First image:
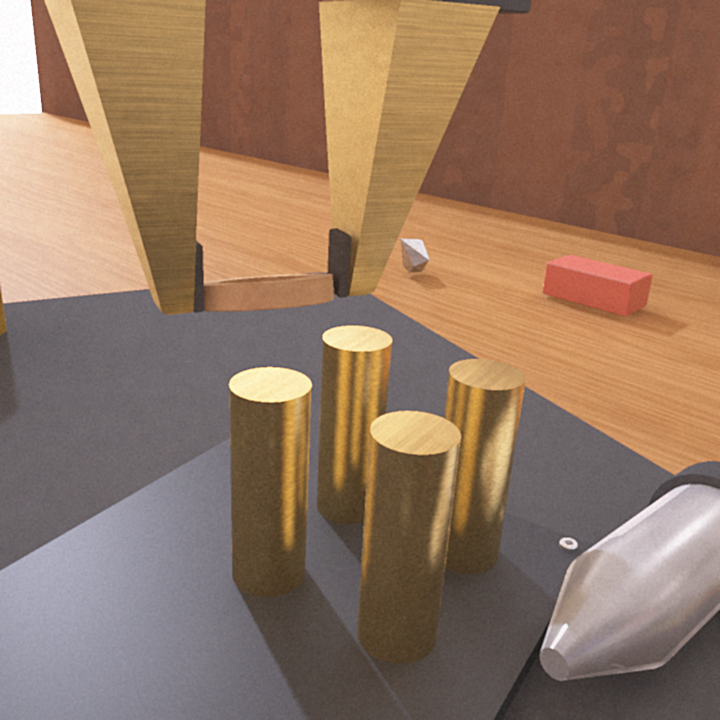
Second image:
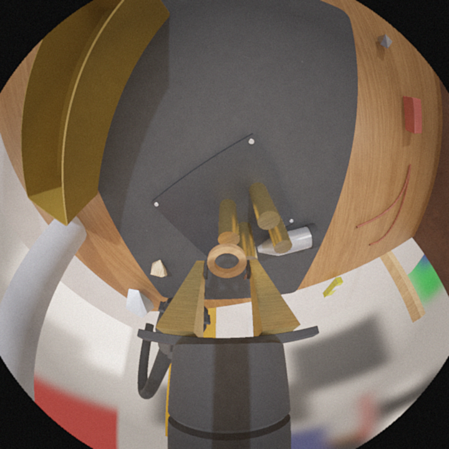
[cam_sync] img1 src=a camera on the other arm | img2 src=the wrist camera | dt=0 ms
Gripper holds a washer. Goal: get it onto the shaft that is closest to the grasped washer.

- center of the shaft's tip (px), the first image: (270, 383)
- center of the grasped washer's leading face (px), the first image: (265, 303)
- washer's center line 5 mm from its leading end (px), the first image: (263, 281)
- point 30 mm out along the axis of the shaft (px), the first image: (271, 259)
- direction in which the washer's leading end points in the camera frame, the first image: [0.06, 0.98, 0.16]
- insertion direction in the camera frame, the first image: [-0.05, 0.92, 0.39]
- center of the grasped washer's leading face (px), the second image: (226, 259)
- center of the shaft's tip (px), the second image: (228, 239)
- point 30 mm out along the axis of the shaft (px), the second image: (229, 267)
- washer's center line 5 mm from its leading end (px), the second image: (227, 263)
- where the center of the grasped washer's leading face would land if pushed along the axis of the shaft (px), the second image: (226, 241)
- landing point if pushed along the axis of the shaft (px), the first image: (265, 388)
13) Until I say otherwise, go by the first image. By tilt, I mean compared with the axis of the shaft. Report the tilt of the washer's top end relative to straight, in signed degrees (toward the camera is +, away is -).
-14°
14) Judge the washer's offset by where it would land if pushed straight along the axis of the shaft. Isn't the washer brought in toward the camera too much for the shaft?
Yes
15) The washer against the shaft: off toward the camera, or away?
toward the camera
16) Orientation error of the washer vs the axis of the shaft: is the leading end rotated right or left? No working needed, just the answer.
right
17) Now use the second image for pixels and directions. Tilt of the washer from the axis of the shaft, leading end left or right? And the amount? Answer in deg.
0°
